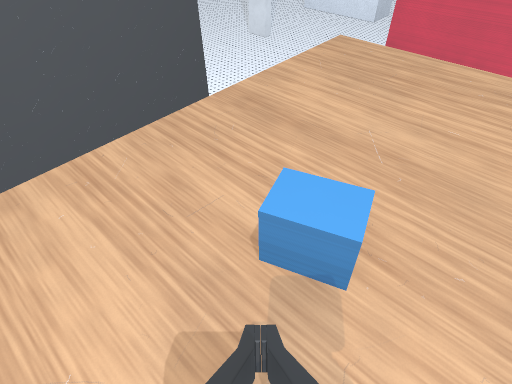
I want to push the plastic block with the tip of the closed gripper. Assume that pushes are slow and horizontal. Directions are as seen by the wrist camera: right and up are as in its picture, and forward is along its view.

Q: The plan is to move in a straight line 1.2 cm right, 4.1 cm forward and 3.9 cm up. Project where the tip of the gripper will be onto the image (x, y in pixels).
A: (281, 232)

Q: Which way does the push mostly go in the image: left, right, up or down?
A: up

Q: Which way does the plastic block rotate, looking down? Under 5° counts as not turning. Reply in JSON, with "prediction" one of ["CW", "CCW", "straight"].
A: {"prediction": "CW"}

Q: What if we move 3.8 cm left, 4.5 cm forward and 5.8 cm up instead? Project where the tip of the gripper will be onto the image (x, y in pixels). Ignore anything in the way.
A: (190, 195)
